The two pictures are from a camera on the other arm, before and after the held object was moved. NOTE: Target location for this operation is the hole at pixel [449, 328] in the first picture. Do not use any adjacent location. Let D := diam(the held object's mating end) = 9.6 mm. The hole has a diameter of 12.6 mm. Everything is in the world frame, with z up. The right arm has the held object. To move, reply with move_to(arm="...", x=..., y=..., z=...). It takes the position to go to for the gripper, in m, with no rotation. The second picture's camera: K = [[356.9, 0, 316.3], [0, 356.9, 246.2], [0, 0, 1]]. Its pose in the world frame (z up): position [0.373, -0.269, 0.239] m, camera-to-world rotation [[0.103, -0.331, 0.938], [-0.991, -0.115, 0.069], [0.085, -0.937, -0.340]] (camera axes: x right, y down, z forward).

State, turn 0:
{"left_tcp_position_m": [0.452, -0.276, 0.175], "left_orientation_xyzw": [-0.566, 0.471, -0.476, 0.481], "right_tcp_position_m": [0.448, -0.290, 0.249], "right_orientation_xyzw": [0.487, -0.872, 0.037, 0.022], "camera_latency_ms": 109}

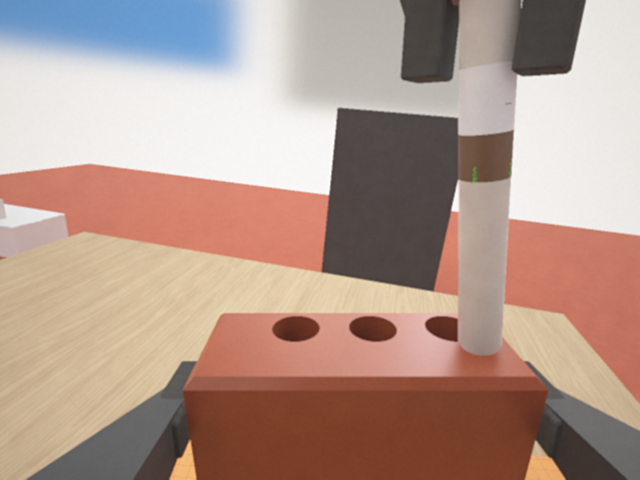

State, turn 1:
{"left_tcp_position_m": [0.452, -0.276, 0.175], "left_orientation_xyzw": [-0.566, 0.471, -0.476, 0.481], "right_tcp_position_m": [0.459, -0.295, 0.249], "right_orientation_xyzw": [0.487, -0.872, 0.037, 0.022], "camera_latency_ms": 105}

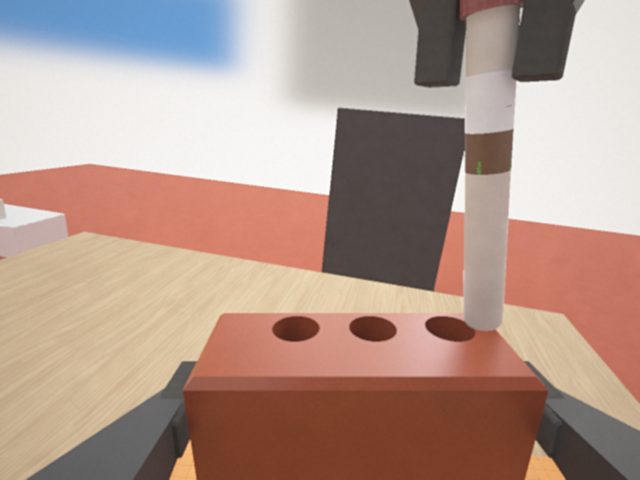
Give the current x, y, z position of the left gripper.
[0.452, -0.276, 0.175]
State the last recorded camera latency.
105 ms
